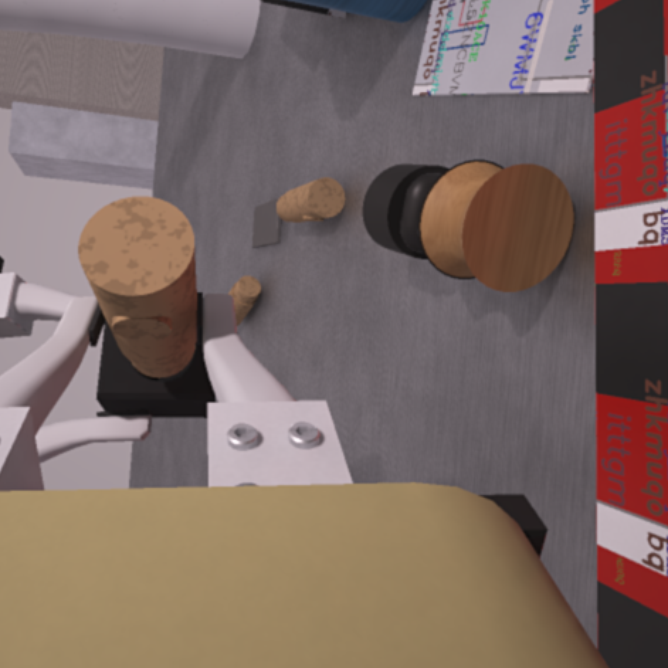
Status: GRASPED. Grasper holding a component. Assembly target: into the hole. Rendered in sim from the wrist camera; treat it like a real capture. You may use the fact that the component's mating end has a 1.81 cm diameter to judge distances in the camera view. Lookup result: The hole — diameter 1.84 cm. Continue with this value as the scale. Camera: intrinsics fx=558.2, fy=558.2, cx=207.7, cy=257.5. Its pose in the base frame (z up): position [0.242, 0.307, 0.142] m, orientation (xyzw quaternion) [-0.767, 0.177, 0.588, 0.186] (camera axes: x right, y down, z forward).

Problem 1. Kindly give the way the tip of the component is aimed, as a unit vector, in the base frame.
[-0.97, -0.01, -0.26]
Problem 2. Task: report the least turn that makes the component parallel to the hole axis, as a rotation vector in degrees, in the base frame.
[0, 0, 0]
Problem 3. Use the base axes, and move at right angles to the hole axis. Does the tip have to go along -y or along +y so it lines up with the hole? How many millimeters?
+y, 3.2 mm
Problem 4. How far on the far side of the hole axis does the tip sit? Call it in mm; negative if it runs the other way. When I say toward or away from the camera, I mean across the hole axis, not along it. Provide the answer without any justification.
-3.3
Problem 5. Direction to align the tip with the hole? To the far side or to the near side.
far side
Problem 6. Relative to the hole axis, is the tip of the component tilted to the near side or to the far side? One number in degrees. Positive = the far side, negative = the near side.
0
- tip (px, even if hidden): (161, 345)
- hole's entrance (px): (162, 349)
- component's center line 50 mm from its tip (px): (138, 250)
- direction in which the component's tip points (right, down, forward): [0.02, 0.50, 0.87]
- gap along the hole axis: 11.5 mm
